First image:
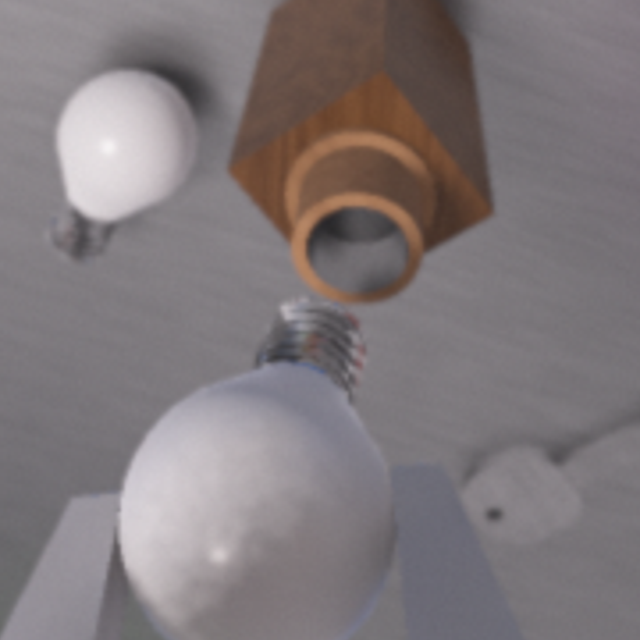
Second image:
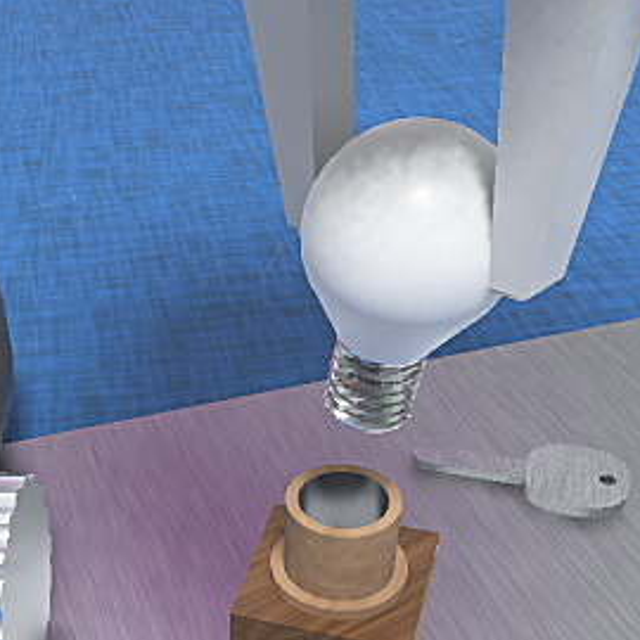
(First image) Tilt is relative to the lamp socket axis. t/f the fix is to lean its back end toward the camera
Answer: true
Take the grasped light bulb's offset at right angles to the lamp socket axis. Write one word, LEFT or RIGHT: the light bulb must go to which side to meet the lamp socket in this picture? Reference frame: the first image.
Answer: RIGHT
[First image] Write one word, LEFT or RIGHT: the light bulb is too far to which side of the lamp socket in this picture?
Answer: LEFT
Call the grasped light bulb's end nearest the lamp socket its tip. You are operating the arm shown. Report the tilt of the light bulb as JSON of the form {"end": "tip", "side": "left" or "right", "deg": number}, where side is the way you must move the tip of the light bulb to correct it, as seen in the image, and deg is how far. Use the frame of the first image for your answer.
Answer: {"end": "tip", "side": "left", "deg": 8}
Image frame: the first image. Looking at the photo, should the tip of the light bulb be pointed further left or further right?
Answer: It should be pointed further left.
